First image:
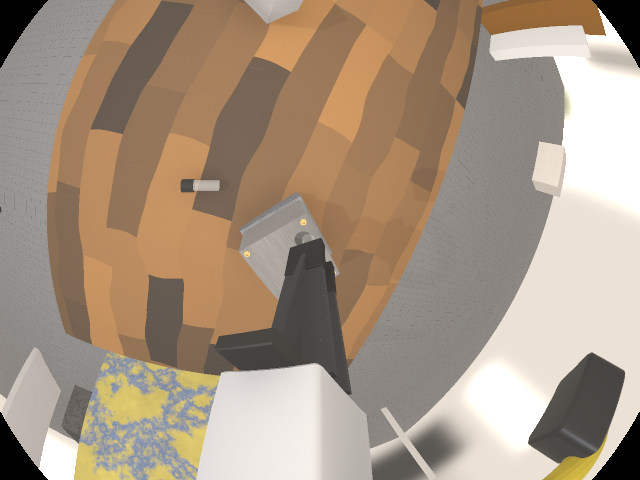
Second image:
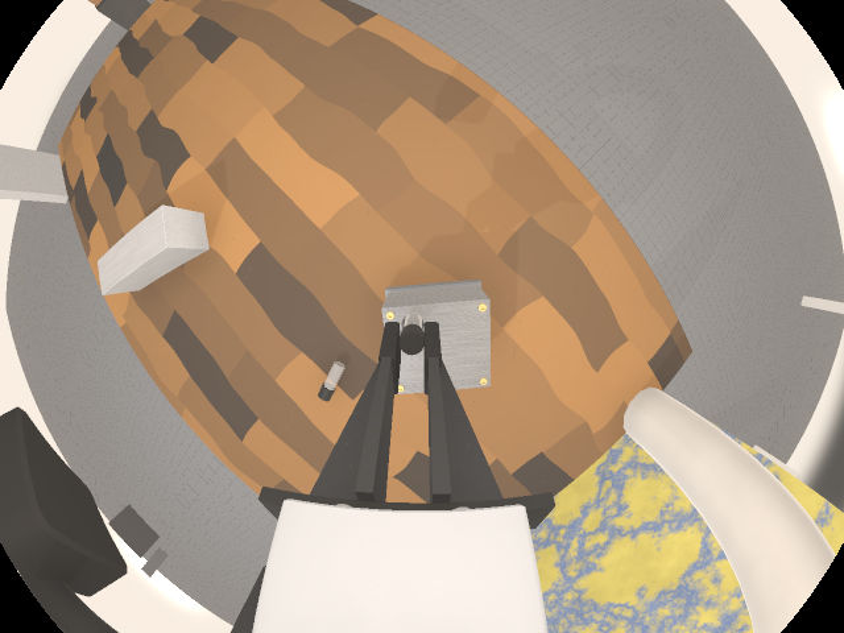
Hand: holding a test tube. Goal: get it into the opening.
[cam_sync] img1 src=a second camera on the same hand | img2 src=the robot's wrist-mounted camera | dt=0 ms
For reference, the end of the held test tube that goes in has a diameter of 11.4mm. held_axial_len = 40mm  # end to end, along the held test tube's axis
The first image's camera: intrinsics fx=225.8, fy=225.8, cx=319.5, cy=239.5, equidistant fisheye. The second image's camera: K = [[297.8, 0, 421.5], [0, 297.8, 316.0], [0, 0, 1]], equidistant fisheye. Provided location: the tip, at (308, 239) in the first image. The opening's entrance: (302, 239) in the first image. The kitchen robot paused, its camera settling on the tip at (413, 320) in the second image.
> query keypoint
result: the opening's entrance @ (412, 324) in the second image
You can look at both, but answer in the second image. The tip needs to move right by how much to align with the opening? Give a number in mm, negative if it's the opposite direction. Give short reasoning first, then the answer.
Tip at (413, 320), opening at (412, 324)
Gap along the axis ≈ 2.9 mm
Pushed straight in, it lands at (413, 318)
Its miss has a component of 0.5 px right
Scale that way ≈ 1.46 px/mm
Offset = 0.5 / 1.46 = 0.3 mm
=> -0.3
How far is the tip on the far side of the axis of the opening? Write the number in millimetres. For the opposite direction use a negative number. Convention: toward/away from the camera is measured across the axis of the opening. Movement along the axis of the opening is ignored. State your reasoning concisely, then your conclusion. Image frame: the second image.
The second image: tip at (413, 320), opening at (412, 324)
The first image: tip at (308, 239), opening at (302, 239)
Let g be the gap along the axis, d the offset away from the second image's camera, and s the offset to the right in the second image
s ≈ 0.4 mm
In the second image it looks -3.0 mm out along the axis: 0.34 g + 0.94 d = -3.0
In the first image it looks 1.5 mm out along the axis: 0.45 g + 0.03 d + 0.89 s = 1.5
Solving: g = 2.8 mm, d = -4.2 mm
=> -4.2
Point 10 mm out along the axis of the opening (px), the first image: (304, 244)
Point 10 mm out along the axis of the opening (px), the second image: (412, 329)
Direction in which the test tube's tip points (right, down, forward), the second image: [0.00, -0.31, 0.95]
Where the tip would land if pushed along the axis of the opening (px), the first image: (307, 238)
